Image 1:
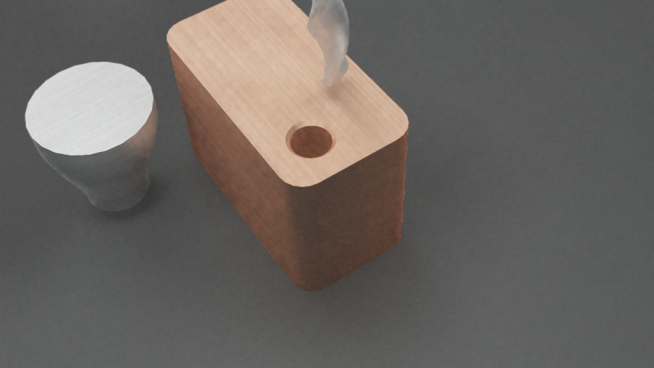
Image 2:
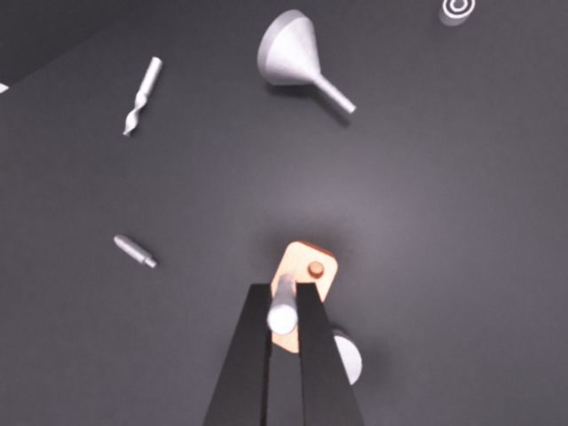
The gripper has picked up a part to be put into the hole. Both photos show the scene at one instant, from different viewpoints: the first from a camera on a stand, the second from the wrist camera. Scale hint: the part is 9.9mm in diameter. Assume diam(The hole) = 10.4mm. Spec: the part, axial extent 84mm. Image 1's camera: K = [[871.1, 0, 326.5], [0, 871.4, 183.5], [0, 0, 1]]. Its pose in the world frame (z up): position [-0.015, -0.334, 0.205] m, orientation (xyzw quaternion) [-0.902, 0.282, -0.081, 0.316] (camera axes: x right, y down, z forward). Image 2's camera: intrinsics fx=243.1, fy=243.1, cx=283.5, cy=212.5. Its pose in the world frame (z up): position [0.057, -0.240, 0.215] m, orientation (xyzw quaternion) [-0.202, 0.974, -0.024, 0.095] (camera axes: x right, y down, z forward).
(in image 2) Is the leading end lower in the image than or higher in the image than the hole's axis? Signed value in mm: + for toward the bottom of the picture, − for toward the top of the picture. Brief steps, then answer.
Leading end at (286, 277), hole at (315, 270)
Gap along the axis ≈ 2.9 mm
Pushed straight in, it lands at (287, 276)
Its miss has a component of 7.5 px toward the bottom of the picture
Scale that way ≈ 1.49 px/mm
Offset = 7.5 / 1.49 = 5.0 mm
Answer: +5.0
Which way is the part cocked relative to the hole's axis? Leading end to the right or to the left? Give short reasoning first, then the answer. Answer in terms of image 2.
Leading end at (286, 277)
50 mm back along its center line: (284, 295)
If it were straight, that would be at (268, 296)
The difference has a component of 15.6 px to the right
At about 2.07 px/mm, that's 15.6 / 2.07 = 7.5 mm
Its rear end leans asin(7.5 / 50) = 9° that way, so its leading end points to the left
Answer: left
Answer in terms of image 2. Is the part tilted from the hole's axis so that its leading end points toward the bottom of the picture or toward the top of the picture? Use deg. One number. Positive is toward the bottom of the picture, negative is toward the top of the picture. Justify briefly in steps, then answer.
Leading end at (286, 277)
50 mm back along its center line: (284, 295)
If it were straight, that would be at (268, 296)
The difference has a component of 0.7 px toward the top of the picture
At about 2.17 px/mm, that's 0.7 / 2.17 = 0.3 mm
Its rear end leans asin(0.3 / 50) = 0° that way
Answer: 0
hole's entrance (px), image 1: (310, 138)
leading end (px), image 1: (335, 73)
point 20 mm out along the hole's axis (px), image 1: (306, 79)
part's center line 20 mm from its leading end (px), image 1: (327, 20)
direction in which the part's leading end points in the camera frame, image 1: [0.11, 0.50, 0.86]
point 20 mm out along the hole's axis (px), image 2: (313, 275)
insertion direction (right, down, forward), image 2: [0.18, 0.09, 0.98]
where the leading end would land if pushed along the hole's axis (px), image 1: (335, 81)
